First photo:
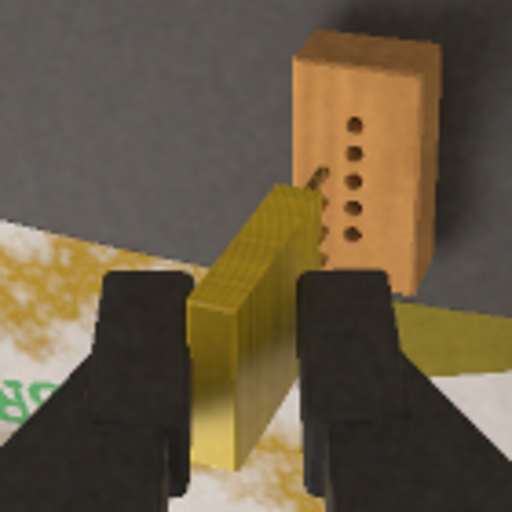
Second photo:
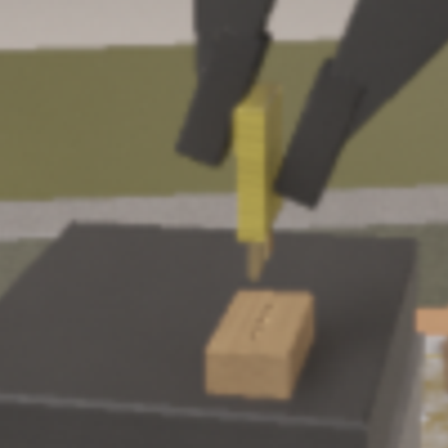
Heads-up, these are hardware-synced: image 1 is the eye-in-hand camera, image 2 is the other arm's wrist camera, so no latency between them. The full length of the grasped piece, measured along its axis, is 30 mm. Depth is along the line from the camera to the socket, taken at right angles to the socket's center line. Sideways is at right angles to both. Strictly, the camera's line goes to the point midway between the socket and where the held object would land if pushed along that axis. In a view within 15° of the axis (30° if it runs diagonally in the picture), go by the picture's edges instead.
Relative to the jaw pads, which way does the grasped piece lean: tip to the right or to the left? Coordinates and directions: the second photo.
right
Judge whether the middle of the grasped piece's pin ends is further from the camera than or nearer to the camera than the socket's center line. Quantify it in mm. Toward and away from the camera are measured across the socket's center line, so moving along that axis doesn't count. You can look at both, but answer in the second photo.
nearer, 0.2 mm
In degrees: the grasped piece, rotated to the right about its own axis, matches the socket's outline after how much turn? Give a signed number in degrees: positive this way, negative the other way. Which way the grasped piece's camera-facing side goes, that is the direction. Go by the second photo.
0
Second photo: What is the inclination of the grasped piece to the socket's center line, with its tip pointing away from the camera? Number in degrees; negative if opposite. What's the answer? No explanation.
0
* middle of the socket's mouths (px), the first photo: (353, 181)
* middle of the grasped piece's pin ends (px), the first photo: (322, 229)
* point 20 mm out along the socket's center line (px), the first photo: (292, 275)
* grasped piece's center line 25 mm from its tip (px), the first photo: (231, 362)
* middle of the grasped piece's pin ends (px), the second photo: (261, 264)
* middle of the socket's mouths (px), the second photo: (262, 320)
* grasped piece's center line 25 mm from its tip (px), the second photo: (260, 123)
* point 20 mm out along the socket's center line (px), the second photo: (261, 211)
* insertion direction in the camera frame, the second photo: [0.02, 0.91, 0.42]
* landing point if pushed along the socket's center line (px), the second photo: (261, 320)
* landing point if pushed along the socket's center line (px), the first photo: (353, 183)
